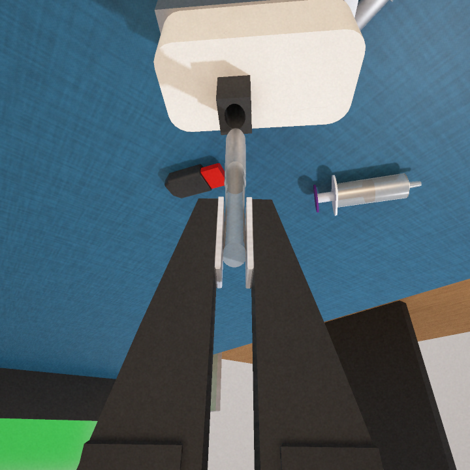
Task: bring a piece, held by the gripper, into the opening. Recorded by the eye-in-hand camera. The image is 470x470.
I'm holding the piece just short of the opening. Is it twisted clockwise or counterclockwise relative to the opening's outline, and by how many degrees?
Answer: Clockwise, 5 degrees.
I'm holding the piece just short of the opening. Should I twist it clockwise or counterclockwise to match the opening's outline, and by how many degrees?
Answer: Counterclockwise, 5 degrees.
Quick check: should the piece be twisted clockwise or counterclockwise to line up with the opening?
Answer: counterclockwise
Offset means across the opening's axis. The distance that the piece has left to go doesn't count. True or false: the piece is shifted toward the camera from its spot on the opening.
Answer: False
